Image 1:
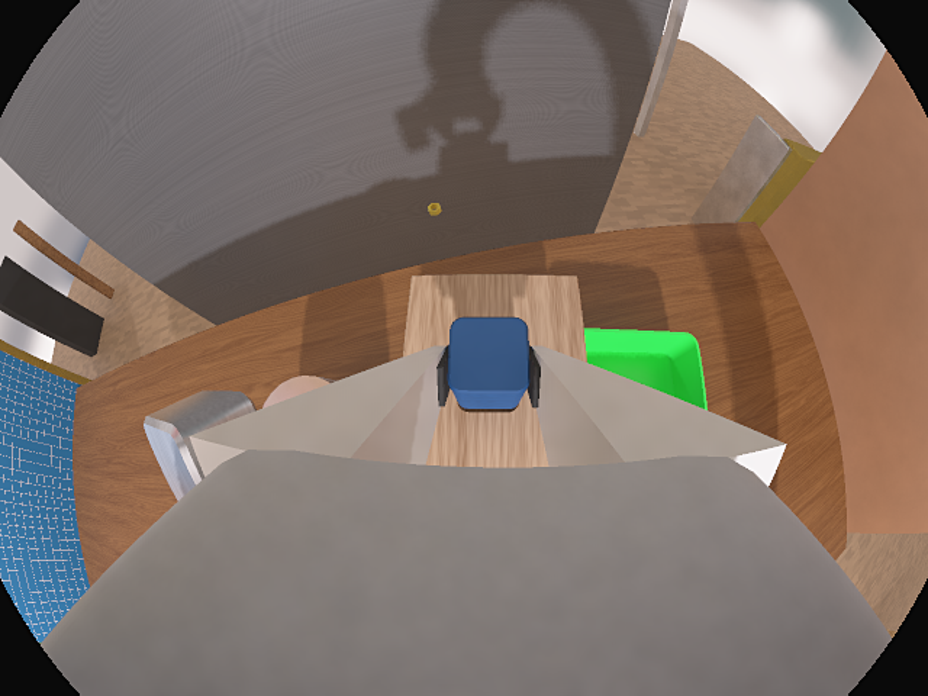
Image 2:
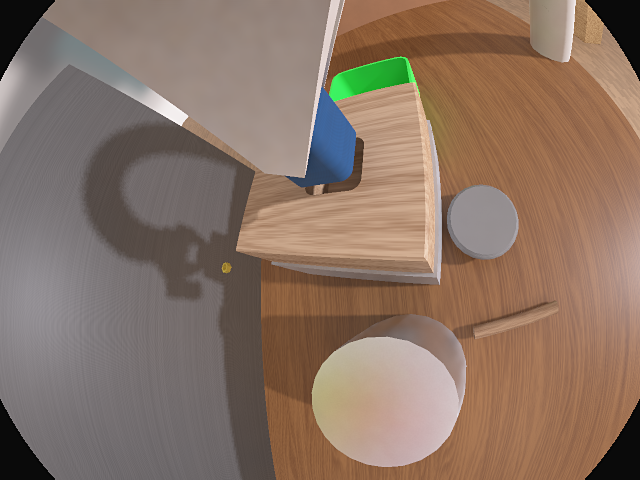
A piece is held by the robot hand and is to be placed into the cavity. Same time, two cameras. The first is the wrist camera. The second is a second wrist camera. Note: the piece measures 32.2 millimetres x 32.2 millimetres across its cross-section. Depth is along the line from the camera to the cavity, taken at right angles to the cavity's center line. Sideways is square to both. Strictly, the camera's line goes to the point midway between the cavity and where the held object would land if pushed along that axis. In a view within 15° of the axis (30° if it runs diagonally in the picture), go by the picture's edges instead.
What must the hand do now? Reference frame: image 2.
It's lined up and straight, so slide it straight in.
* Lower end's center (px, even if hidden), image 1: (488, 378)
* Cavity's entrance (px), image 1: (488, 381)
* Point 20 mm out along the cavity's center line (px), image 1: (488, 372)
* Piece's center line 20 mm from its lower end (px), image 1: (488, 367)
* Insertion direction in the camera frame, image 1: [0.07, 0.33, 0.94]
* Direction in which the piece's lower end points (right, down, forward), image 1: [0.07, 0.33, 0.94]
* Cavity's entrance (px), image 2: (333, 165)
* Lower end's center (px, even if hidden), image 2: (326, 157)
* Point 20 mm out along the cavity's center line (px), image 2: (312, 143)
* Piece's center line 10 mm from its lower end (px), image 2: (315, 146)
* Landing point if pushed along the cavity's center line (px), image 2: (333, 165)
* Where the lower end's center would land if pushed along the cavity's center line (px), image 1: (488, 381)
